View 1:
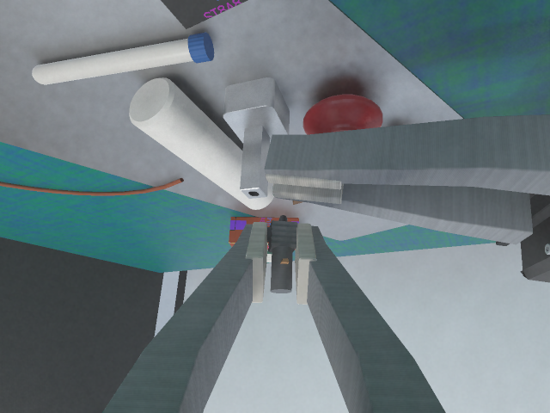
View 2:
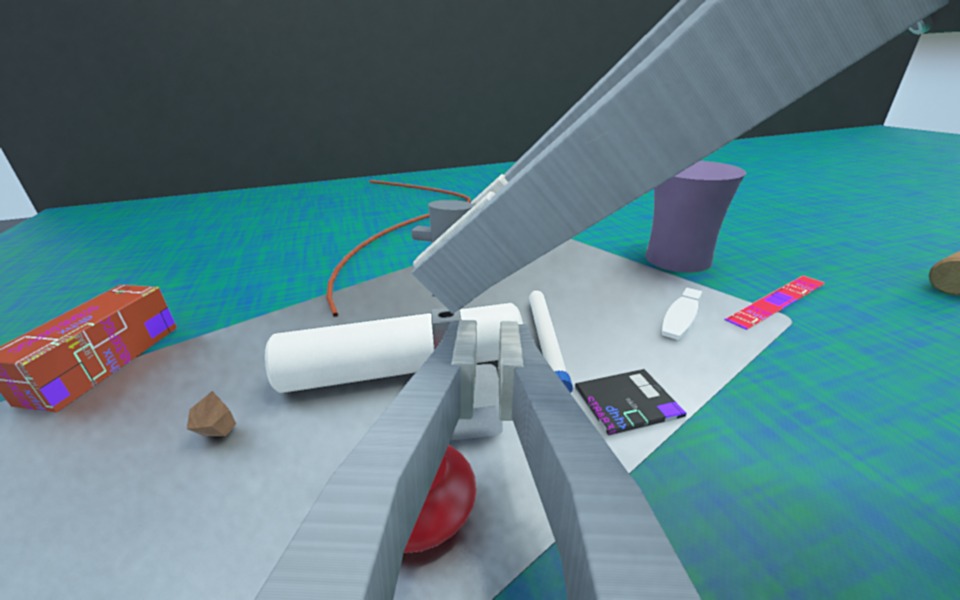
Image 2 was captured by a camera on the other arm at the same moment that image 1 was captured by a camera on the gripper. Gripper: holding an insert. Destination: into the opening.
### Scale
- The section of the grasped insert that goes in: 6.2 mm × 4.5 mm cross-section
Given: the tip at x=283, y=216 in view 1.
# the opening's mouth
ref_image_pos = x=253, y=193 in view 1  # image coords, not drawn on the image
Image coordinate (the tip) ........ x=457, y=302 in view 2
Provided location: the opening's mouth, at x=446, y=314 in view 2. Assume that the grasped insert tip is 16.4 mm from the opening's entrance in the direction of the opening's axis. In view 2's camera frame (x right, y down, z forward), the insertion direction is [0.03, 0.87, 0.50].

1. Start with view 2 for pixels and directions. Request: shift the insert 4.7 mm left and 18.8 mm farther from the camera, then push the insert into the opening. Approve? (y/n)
No. Turn the insert 26° counterclockwise, as seen from its back end. Then make that move, and guide it straight in.
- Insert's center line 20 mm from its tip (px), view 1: x=282, y=255
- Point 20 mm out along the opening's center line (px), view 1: x=251, y=228
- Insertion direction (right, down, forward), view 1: [0.03, -0.93, 0.36]
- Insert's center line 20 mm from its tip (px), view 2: x=453, y=253
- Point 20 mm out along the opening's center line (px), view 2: x=442, y=272
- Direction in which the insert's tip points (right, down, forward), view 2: [0.03, 0.87, 0.50]
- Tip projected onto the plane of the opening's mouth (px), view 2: x=459, y=338
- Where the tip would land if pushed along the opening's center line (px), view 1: x=283, y=187
